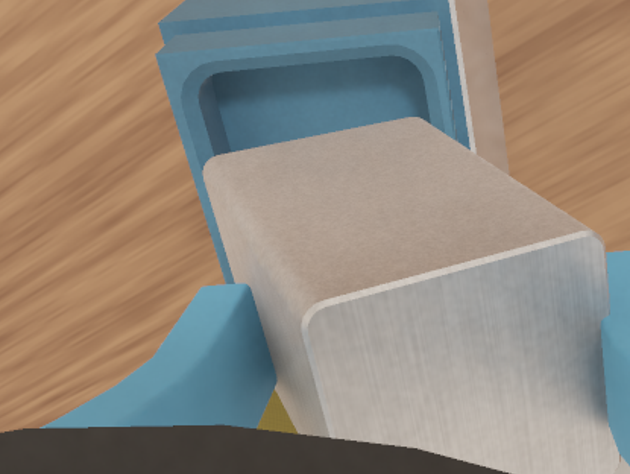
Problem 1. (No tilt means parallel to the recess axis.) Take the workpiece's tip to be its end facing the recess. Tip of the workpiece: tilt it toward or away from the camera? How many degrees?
Toward, 8°
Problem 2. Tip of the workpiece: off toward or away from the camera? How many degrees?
Away, 8°
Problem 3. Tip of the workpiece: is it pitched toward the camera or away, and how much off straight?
Away, 8°
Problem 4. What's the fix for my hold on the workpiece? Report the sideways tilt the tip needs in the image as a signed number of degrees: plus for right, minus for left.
18°
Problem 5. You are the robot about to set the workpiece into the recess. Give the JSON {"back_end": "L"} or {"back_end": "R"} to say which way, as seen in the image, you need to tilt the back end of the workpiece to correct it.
{"back_end": "L"}
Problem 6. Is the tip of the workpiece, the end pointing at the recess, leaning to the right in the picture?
No
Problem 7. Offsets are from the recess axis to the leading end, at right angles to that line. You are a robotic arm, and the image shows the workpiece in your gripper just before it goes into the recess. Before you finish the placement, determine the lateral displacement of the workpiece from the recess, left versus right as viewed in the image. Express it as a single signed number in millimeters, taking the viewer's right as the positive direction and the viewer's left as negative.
+3.4 mm
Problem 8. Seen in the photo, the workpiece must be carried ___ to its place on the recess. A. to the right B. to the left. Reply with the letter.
B
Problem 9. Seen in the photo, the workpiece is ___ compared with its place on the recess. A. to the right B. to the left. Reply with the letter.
A
